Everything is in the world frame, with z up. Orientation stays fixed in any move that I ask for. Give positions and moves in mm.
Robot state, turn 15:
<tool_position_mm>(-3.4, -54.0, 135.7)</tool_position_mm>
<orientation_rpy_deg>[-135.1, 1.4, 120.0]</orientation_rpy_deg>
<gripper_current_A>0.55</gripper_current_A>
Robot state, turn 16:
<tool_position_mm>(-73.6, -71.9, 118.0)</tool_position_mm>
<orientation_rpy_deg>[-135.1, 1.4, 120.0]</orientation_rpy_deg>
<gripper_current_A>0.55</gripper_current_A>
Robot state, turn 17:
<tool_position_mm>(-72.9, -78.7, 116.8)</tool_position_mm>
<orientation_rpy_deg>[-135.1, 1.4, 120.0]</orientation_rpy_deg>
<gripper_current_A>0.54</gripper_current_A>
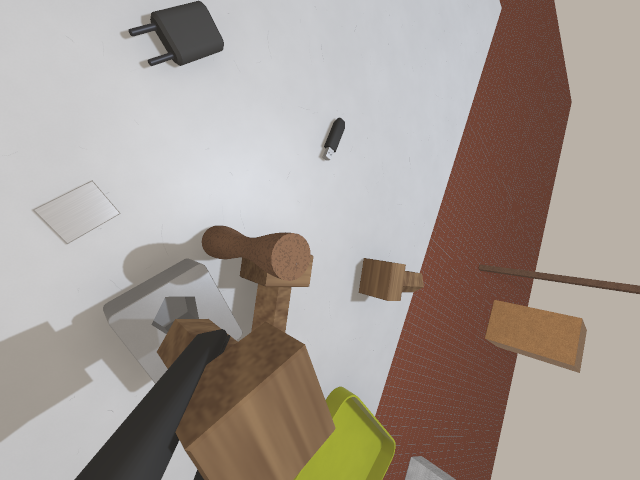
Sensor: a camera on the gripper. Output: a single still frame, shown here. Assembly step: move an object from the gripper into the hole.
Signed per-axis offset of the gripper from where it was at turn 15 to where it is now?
(-69.5, -24.7, -18.9)
